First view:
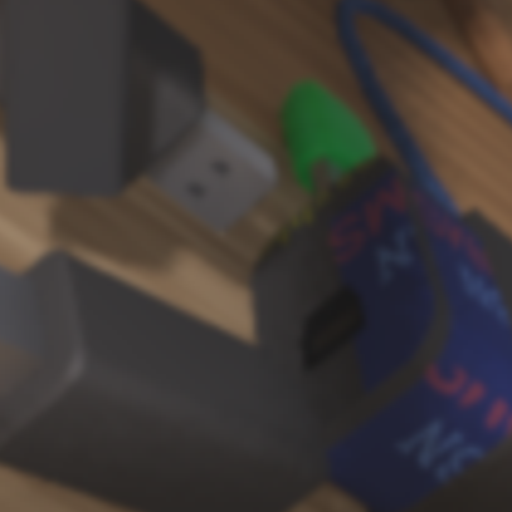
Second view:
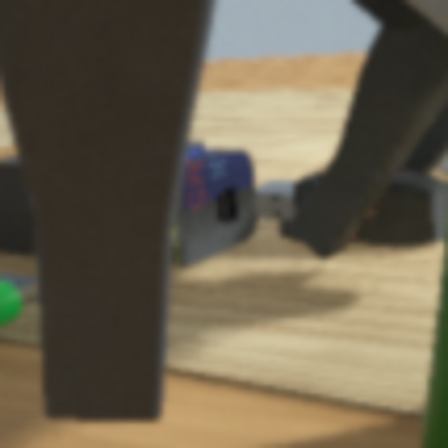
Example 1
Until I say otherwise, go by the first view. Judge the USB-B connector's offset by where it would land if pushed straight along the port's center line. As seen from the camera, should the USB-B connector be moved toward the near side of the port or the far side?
near

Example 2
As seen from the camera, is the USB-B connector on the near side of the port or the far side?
far

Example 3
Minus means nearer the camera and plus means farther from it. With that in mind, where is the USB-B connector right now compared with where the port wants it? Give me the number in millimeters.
+3.8 mm

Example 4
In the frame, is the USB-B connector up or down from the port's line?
It's up from the line in the frame.

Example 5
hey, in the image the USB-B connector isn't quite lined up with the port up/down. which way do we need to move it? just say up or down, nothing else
down
